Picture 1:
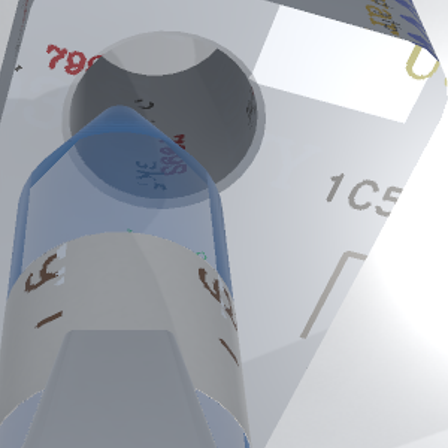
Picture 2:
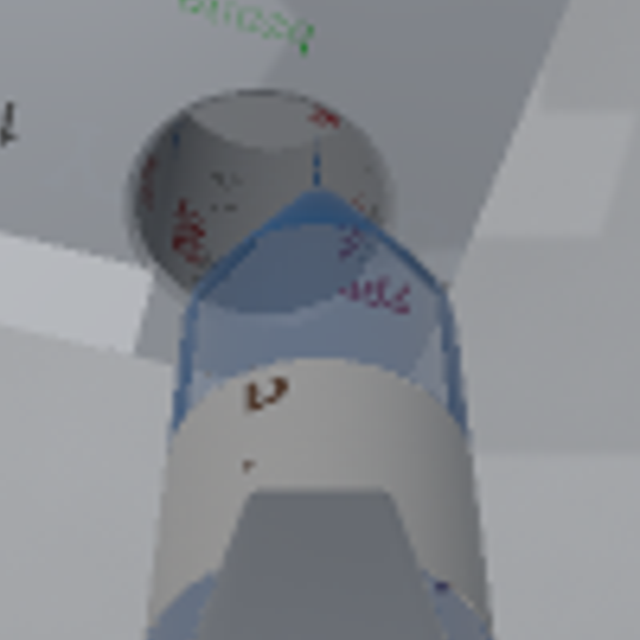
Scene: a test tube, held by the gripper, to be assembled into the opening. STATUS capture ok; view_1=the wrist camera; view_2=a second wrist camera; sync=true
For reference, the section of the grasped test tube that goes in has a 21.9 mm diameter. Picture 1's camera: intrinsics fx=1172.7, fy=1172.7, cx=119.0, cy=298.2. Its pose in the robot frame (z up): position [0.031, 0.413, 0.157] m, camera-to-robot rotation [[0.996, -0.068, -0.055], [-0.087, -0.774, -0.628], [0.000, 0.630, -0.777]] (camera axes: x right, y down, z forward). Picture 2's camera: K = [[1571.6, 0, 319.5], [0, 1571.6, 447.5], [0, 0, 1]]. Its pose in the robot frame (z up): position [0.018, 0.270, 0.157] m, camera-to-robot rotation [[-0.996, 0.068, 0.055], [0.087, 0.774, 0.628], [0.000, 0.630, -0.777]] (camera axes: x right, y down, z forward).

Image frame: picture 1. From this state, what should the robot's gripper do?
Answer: Shift the test tube 5.2 mm to the right. Then push it straight in.
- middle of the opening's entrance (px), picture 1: [163, 124]
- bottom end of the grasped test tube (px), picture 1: [119, 125]
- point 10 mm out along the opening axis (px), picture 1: [166, 170]
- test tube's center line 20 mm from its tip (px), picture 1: [119, 222]
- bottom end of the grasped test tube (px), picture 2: [319, 216]
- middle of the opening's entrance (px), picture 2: [260, 215]
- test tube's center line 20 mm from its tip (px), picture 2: [319, 346]
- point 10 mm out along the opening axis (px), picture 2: [257, 276]
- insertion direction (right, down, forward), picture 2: [0.00, -0.63, 0.78]
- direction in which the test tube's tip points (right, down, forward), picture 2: [0.00, -0.63, 0.78]
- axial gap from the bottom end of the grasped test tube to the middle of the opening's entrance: 0.2 mm
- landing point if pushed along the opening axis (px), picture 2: [319, 215]
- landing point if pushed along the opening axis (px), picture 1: [119, 124]
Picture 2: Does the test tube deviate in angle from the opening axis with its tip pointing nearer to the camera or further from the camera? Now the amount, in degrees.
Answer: 0 degrees
